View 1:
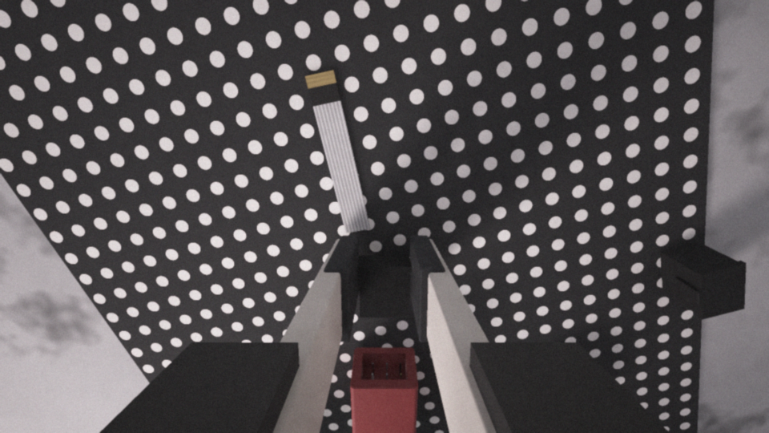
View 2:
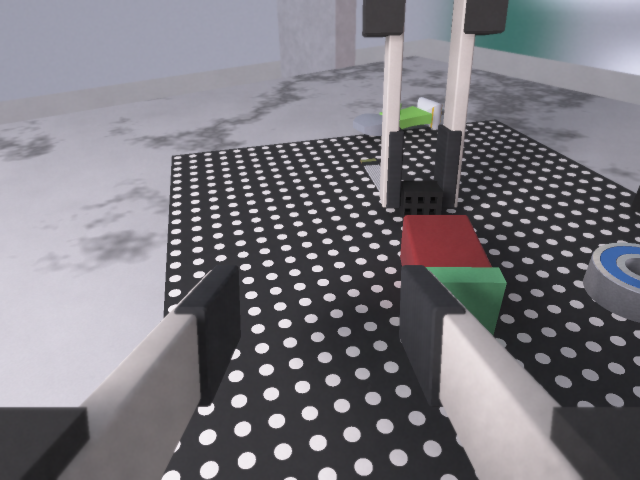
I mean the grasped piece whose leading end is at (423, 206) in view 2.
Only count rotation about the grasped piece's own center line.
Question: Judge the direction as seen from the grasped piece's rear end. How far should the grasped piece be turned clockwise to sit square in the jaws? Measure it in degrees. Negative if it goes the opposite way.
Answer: 1
